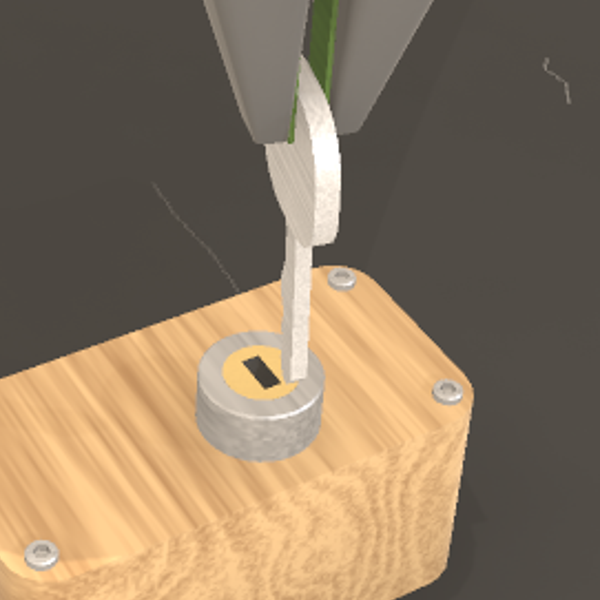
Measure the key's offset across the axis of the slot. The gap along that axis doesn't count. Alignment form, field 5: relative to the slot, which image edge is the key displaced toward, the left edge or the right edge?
Right edge

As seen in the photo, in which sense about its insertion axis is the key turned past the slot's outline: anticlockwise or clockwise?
clockwise

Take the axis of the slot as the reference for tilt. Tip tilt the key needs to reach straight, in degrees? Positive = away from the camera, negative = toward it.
-1.6°

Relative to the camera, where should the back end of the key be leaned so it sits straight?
Away from the camera

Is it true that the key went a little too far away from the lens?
No

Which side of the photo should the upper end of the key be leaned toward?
The right.
